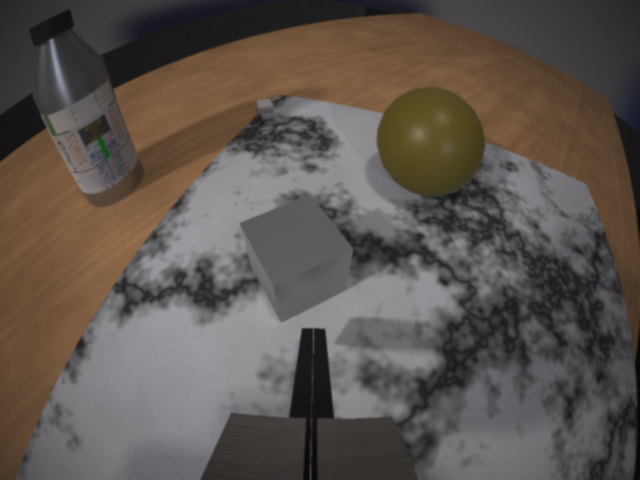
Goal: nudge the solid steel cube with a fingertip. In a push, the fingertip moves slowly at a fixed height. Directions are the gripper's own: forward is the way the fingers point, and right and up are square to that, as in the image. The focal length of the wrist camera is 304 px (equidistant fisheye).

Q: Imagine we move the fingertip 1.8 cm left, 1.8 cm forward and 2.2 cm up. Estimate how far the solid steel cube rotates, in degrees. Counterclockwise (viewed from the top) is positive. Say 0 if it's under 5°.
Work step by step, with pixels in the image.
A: The push goes from (313, 339) to (277, 281).
In the image, it goes mostly up.
The center of mass is at (295, 259).
The push's line passes left of the center of mass.
Pushing up, left of the center of mass, turns it clockwise.
Answer: -29

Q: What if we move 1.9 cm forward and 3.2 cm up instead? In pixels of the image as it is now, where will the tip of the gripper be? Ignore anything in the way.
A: (315, 261)

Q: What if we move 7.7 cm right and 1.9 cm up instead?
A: (480, 296)

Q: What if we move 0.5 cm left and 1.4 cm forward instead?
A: (303, 329)
